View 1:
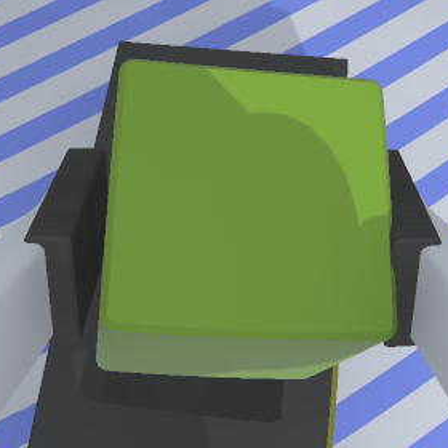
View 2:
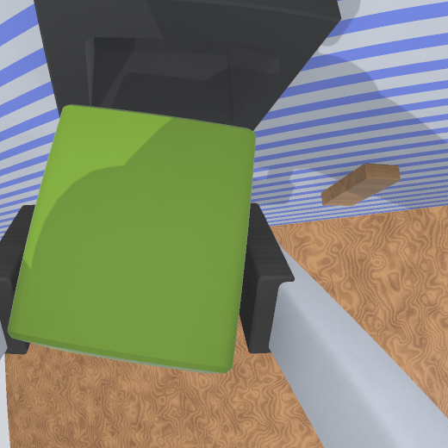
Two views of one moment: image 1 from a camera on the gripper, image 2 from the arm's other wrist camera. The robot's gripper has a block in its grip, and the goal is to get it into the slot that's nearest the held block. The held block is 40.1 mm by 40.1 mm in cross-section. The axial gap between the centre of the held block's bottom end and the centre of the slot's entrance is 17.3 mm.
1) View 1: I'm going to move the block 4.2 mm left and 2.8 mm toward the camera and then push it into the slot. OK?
No. Tilt the block's back end 9° left and 9° away from the camera, pivoting on its leading end. Roll it 6° clockwise, as seen from its back end. Then make that move, and slide it straight in.
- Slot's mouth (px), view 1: (192, 318)
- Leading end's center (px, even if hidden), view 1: (208, 274)
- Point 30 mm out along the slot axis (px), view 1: (183, 265)
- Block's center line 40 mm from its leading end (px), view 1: (245, 211)
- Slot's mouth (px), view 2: (172, 87)
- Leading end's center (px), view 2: (158, 157)
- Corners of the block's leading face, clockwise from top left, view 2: (67, 103), (252, 129), (225, 199), (90, 179)
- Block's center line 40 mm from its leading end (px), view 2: (129, 325)
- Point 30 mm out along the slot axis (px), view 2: (175, 205)
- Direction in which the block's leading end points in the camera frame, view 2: [0.14, -0.95, 0.28]
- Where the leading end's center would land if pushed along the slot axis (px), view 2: (157, 93)
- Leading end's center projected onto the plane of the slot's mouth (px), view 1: (211, 303)
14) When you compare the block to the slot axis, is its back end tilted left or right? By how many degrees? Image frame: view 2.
Left, 10°
